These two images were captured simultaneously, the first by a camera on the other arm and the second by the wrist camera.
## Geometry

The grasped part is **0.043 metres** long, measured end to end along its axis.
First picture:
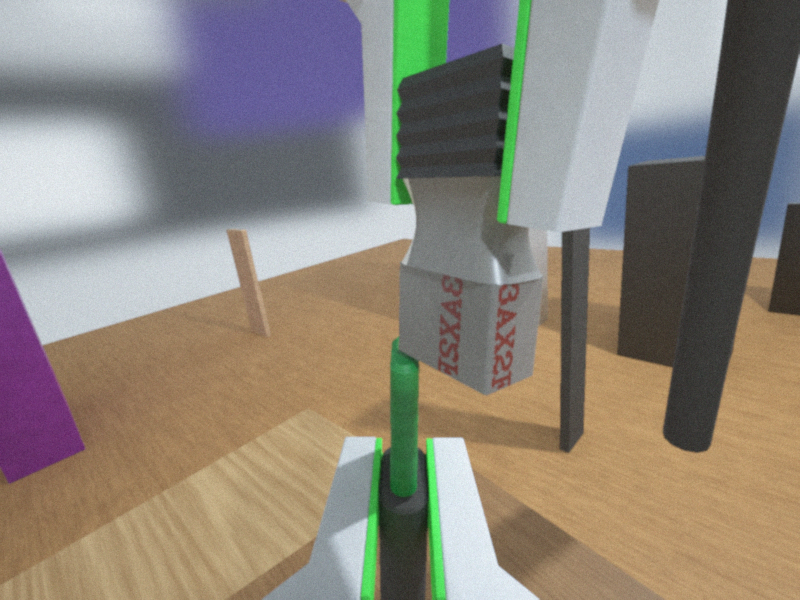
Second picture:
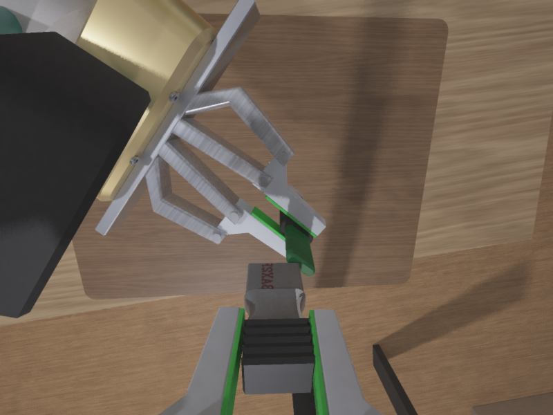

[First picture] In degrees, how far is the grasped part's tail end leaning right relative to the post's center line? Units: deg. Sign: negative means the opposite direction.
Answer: 0
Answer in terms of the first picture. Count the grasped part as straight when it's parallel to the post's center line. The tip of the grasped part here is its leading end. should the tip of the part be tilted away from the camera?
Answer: yes
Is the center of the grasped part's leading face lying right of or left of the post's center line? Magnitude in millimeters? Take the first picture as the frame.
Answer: Right, 10 mm
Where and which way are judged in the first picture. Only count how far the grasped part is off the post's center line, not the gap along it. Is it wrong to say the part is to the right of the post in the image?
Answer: No
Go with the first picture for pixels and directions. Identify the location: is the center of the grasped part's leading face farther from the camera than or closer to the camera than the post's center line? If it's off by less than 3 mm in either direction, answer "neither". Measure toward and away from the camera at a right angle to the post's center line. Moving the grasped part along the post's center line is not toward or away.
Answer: Closer
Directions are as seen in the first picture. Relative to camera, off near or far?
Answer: Near
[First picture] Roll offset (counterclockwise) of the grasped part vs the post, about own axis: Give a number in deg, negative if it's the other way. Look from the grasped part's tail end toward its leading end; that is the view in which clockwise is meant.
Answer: 38
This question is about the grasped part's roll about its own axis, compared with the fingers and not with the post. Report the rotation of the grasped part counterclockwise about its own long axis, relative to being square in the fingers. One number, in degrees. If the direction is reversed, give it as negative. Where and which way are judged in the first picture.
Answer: 0
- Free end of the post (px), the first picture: (404, 348)
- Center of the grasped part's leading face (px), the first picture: (461, 362)
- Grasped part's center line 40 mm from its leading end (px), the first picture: (476, 97)
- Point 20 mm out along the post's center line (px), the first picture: (405, 240)
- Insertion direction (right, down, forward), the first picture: [0.00, 0.95, 0.32]
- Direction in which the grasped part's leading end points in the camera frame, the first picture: [-0.01, 0.97, 0.25]
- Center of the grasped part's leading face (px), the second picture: (273, 273)
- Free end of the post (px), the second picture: (301, 266)
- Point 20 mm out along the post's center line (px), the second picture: (305, 300)
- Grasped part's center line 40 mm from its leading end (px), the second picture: (278, 367)
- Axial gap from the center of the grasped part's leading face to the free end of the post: 1 mm
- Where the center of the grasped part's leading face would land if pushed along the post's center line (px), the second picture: (273, 272)
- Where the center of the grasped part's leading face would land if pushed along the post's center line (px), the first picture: (460, 368)
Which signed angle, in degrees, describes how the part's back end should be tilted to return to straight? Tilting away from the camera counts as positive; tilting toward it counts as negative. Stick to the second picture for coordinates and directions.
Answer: -3°
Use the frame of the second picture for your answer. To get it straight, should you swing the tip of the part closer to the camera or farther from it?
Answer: farther
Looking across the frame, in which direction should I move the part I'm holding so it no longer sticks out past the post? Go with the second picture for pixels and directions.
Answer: To the right.
